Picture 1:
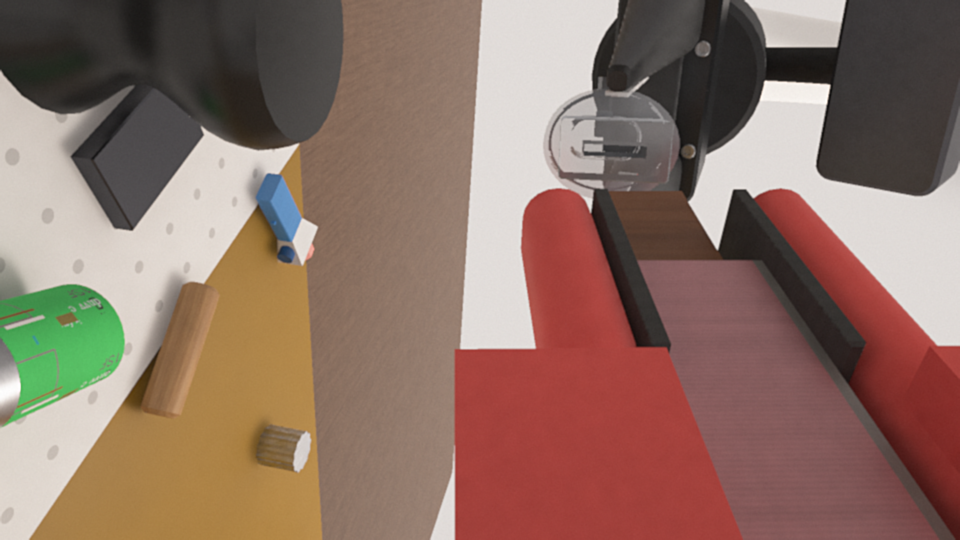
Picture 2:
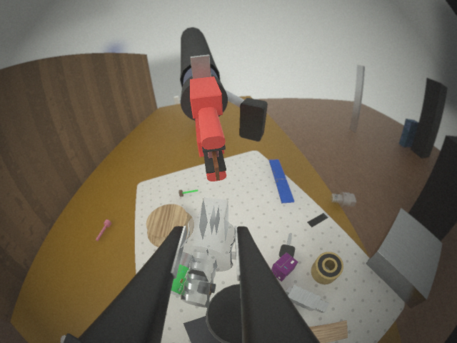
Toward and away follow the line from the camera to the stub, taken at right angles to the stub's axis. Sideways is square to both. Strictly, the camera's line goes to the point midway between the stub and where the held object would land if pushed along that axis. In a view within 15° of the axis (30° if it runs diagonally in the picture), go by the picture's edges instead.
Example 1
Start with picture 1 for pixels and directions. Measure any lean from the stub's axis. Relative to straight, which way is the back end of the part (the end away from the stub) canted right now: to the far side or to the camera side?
Far side
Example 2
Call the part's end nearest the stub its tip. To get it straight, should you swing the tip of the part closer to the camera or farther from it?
farther
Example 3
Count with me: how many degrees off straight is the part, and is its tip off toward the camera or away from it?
20.1 degrees, toward the camera.
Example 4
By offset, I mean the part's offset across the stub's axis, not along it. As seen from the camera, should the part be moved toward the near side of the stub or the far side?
near
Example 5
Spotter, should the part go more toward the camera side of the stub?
Yes
